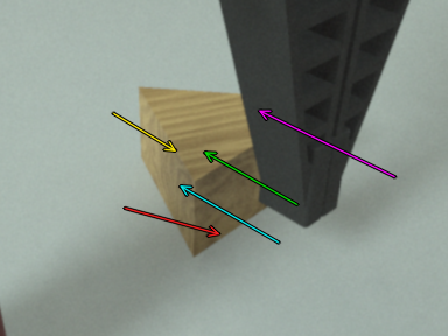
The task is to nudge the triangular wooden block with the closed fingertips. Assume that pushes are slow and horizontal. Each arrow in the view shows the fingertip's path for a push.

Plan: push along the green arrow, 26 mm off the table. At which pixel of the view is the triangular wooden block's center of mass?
[219, 157]

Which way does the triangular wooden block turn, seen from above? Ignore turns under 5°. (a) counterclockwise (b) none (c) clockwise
c
